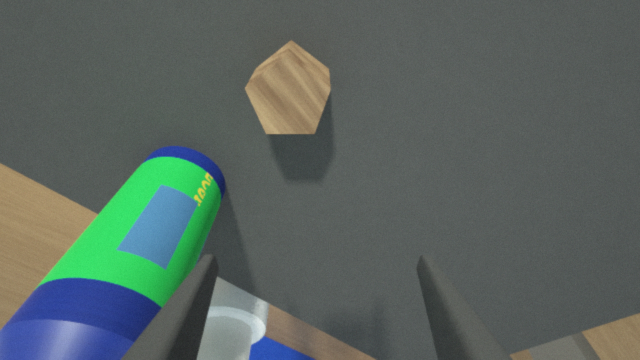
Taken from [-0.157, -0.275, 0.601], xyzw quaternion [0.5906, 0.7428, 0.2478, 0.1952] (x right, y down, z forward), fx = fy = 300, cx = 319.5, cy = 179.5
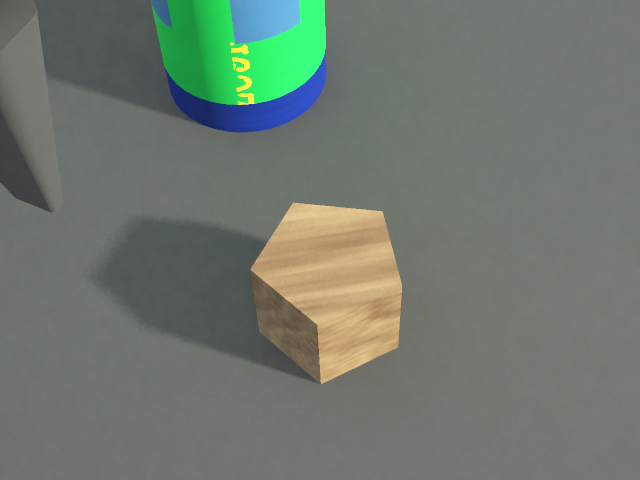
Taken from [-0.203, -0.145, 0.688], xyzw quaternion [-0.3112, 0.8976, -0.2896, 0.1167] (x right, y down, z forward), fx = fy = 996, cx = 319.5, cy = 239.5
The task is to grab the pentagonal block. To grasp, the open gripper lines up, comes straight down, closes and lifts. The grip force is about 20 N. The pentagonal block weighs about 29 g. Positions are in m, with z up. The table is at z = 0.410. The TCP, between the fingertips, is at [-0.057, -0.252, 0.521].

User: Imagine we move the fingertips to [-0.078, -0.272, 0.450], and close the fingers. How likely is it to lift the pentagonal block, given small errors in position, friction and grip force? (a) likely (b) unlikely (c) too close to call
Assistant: b
